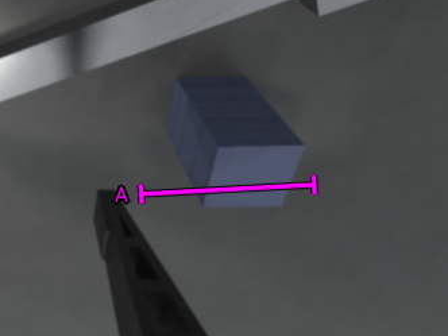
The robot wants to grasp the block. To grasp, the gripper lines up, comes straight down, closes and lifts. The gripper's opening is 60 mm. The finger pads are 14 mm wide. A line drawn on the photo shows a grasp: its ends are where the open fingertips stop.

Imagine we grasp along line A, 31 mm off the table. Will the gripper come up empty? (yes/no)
no
